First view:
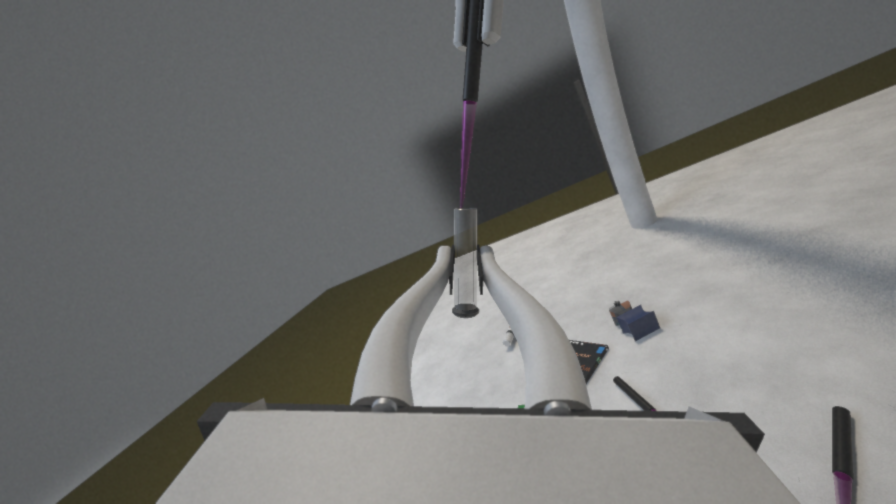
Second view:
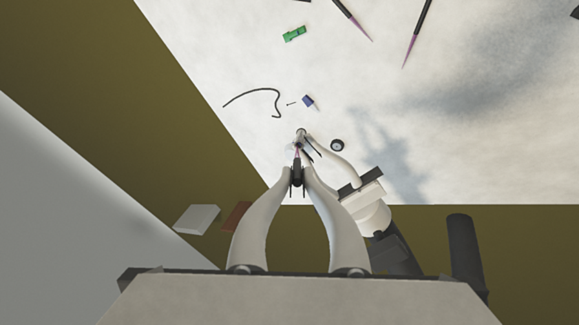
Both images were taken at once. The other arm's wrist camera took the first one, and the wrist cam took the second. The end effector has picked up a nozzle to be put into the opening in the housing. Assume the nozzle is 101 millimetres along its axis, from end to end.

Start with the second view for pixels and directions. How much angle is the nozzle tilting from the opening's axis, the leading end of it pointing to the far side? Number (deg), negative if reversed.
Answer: 3.3

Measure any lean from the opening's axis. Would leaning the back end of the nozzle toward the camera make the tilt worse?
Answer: Yes

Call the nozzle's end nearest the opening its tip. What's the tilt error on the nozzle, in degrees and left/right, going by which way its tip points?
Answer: 3.4° left

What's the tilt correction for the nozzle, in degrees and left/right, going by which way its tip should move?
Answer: 3.4° right
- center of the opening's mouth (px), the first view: [465, 208]
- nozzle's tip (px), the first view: [461, 208]
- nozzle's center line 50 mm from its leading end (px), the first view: [469, 106]
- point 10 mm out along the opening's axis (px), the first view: [465, 188]
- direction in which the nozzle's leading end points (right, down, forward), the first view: [-0.07, 0.98, 0.17]
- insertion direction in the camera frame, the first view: [0.01, 0.99, 0.16]
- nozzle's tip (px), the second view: [297, 145]
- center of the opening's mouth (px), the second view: [298, 145]
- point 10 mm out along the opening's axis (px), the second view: [298, 148]
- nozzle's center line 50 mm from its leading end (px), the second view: [297, 160]
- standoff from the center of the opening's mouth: 0 mm
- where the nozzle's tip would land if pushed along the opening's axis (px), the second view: [297, 145]
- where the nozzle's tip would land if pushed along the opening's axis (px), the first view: [461, 208]

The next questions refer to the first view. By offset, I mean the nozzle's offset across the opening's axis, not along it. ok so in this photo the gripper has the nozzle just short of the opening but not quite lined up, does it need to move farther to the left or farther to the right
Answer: farther to the right

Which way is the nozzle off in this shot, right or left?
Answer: It's off to the left.
